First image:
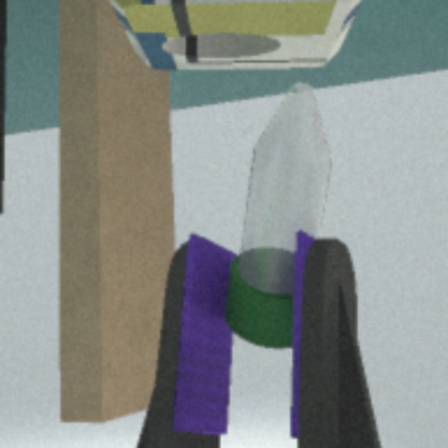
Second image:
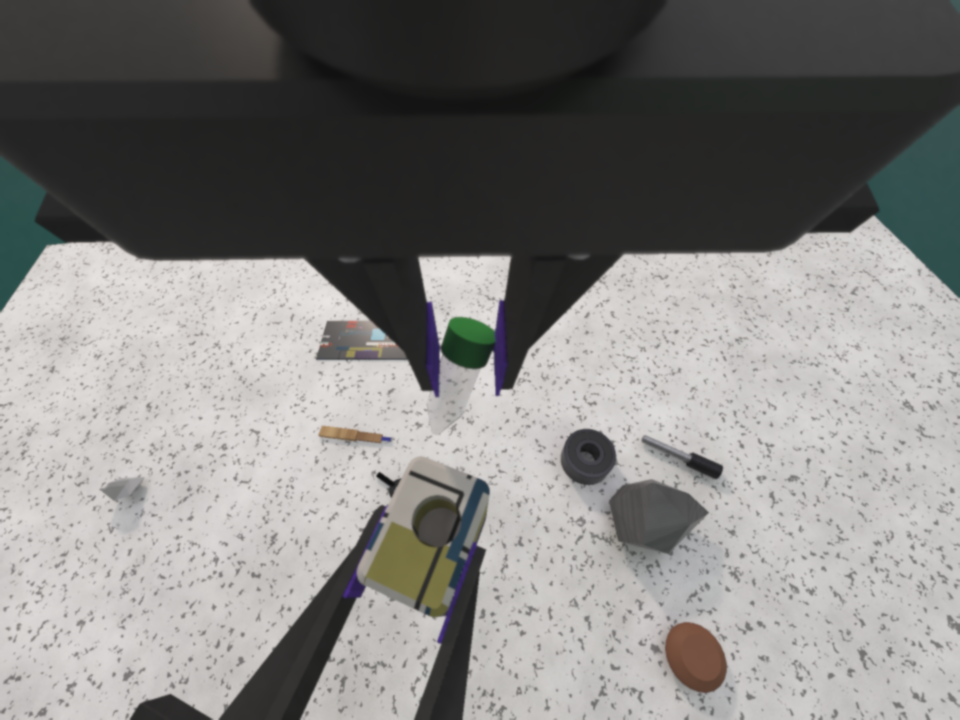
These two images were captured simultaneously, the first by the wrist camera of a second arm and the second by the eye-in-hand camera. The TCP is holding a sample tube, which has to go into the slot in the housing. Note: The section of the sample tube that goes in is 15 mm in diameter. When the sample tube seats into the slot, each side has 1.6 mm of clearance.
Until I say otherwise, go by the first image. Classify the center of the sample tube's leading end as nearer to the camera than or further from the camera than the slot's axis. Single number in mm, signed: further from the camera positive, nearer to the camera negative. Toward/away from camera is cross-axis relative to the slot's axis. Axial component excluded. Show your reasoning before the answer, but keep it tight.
Leading end at (302, 86), slot at (221, 46)
Gap along the axis ≈ 1.1 mm
Pushed straight in, it lands at (302, 80)
Its miss has a component of 35.9 px further from the camera
Scale that way ≈ 1.14 px/mm
Offset = 35.9 / 1.14 = 31.5 mm
=> 31.5
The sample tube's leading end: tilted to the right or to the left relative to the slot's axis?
right
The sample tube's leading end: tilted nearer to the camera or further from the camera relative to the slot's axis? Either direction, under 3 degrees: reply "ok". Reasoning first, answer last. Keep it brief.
If it were straight, the sample tube would be seen about 80° from end-on
It's seen about 110° from end-on
Its rear end leans 110 - 80 = 30° further from the camera, so its leading end points nearer to the camera
=> nearer
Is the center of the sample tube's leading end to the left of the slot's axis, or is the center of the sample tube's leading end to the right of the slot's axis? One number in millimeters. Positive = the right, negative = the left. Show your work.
Leading end at (302, 86), slot at (221, 46)
Gap along the axis ≈ 1.1 mm
Pushed straight in, it lands at (302, 80)
Its miss has a component of 78.7 px to the right
Scale that way ≈ 5.89 px/mm
Offset = 78.7 / 5.89 = 13.4 mm
=> 13.4
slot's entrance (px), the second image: (436, 520)
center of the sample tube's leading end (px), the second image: (435, 432)
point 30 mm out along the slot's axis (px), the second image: (428, 500)
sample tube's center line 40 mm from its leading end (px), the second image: (465, 351)
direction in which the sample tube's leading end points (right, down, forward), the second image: [-0.31, 0.81, 0.50]
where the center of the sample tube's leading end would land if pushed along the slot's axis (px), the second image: (436, 433)
